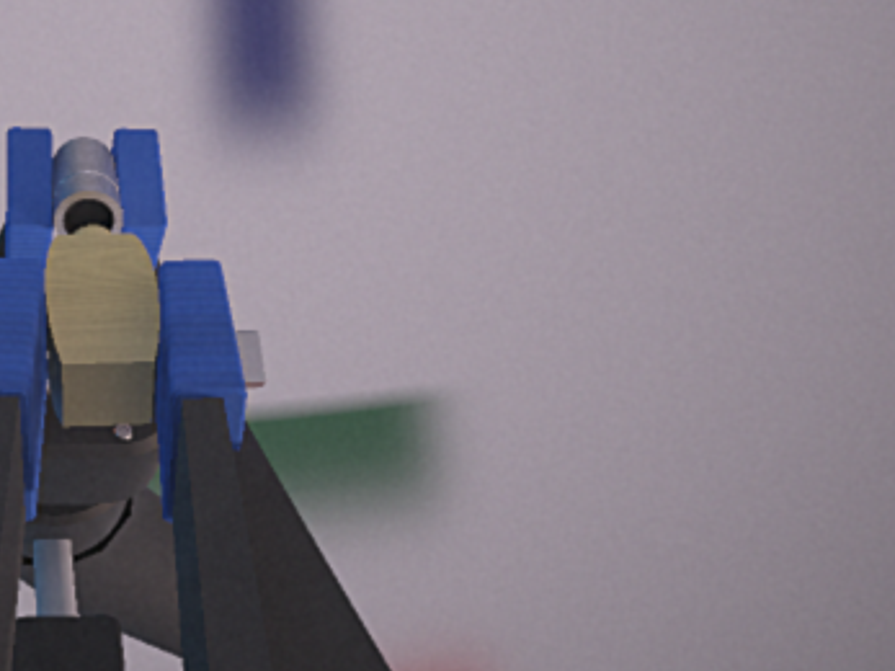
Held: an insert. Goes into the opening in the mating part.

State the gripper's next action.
It's lined up and straight, so slide it straight in.
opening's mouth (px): [88, 220]
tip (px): [92, 245]
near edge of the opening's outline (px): [86, 198]
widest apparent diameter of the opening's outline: 52 px
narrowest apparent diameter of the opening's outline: 44 px
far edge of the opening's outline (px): [90, 242]
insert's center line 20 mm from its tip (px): [99, 310]
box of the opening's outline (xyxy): [62, 198, 114, 242]
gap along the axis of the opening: 8.9 mm
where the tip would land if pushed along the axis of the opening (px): [90, 220]
